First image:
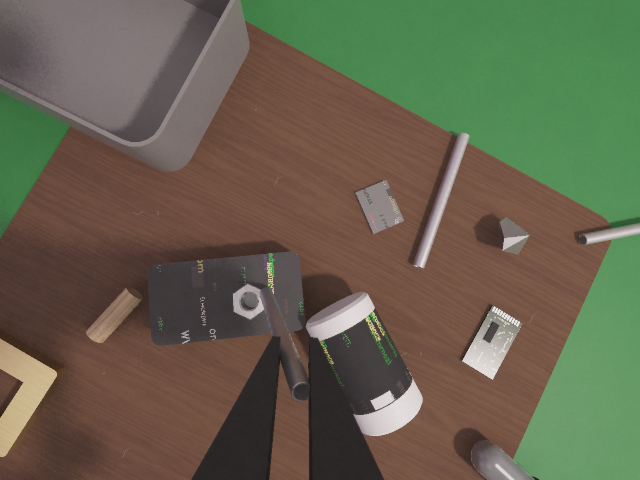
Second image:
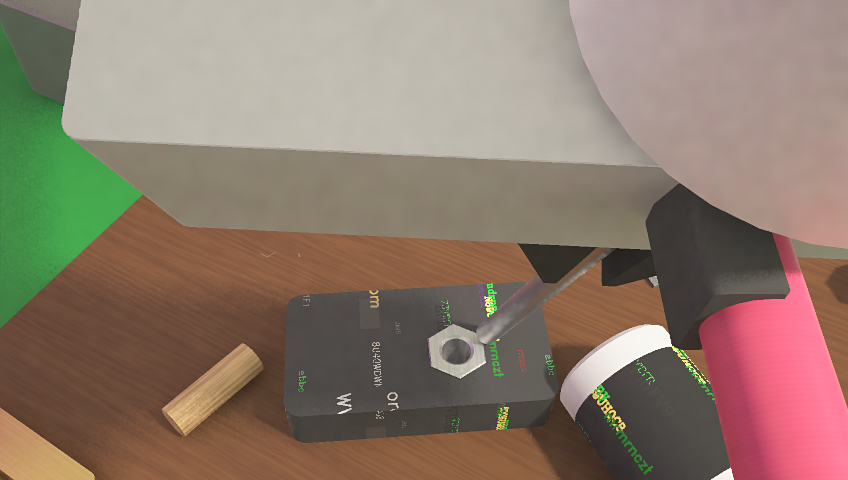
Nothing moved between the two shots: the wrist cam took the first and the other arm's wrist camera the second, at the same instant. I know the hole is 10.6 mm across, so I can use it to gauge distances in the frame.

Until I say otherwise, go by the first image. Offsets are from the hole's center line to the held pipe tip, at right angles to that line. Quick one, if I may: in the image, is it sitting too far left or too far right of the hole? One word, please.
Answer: right
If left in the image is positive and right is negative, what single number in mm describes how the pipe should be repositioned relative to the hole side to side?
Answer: +10.9 mm
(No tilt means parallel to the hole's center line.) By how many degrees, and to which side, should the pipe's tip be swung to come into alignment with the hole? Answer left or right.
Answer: 12 degrees, right
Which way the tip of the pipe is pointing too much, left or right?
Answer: It points too much to the left.
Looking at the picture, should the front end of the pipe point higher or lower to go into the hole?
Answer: lower
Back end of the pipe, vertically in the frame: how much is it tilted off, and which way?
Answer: 17°, down
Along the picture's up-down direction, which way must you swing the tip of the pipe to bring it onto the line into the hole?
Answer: Downward
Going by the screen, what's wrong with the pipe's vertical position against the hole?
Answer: It's high
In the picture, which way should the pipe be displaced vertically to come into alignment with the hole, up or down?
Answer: Down
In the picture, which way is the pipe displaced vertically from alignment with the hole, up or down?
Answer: Up
